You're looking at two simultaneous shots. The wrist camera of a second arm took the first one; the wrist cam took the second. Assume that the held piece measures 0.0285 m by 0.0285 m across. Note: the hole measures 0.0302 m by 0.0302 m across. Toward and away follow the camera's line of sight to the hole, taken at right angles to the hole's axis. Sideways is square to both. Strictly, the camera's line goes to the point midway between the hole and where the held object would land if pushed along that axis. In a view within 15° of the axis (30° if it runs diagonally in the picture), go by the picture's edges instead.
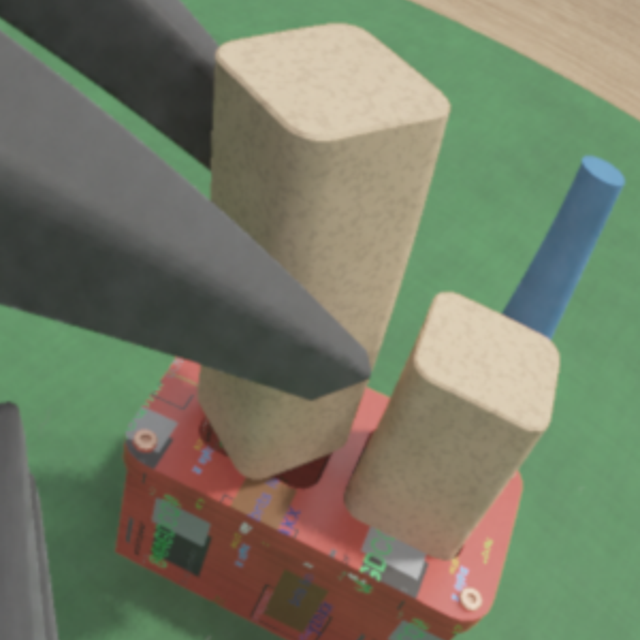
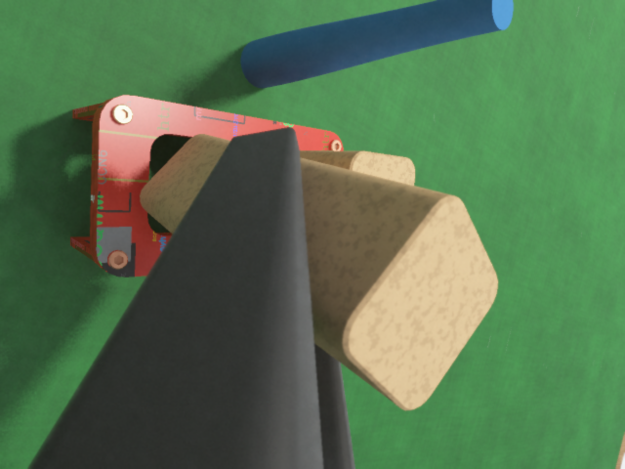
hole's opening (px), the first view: [275, 423]
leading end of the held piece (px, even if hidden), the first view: [272, 415]
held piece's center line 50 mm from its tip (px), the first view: [304, 254]
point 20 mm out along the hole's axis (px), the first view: [294, 363]
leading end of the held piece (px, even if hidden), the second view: [200, 194]
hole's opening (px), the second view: [197, 187]
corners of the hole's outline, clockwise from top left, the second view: [150, 131], [242, 143], [236, 234], [146, 236]
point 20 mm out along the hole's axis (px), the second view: [230, 192]
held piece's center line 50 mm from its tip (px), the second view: [294, 241]
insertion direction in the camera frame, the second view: [-0.65, -0.15, 0.75]
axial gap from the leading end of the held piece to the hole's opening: 4.2 mm
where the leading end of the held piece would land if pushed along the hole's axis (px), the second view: [194, 193]
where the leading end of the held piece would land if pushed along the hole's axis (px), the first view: [268, 427]
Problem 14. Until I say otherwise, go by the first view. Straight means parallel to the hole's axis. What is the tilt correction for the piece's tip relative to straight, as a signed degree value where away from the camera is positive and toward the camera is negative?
-7°
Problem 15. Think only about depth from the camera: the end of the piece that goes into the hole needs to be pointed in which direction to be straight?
Toward the camera
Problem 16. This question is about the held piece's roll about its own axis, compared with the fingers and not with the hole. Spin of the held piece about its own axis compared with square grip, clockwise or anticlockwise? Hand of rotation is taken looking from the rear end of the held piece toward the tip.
anticlockwise
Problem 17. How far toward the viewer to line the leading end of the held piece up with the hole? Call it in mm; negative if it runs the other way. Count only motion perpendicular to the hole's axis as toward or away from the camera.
-1.8
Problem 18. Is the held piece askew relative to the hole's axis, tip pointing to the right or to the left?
right
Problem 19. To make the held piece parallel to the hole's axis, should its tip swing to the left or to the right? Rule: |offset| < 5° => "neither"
neither
